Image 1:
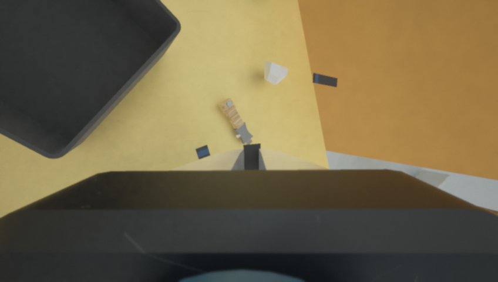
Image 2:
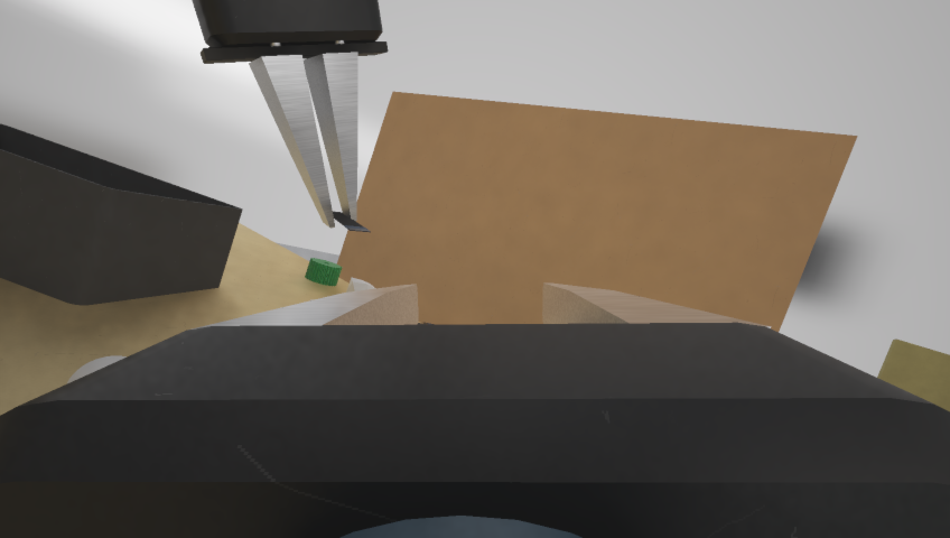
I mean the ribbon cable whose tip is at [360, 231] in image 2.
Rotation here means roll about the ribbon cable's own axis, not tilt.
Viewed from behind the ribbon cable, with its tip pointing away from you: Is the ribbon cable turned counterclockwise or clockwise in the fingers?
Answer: counterclockwise

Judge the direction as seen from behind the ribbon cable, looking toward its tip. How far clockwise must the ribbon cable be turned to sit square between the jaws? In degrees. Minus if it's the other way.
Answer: +20
